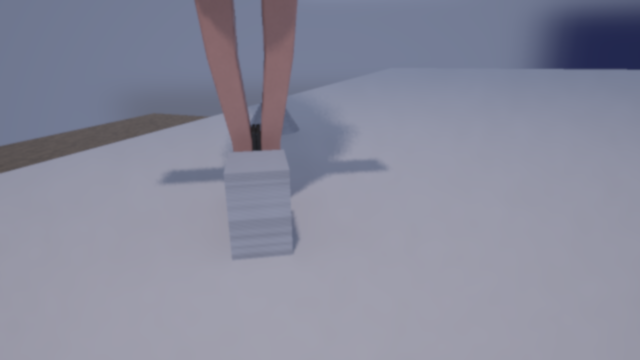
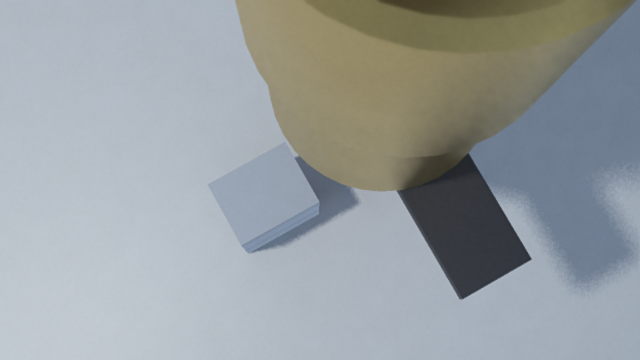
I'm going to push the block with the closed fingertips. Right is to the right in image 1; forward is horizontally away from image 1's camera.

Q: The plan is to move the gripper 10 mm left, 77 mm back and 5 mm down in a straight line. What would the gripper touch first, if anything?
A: The block
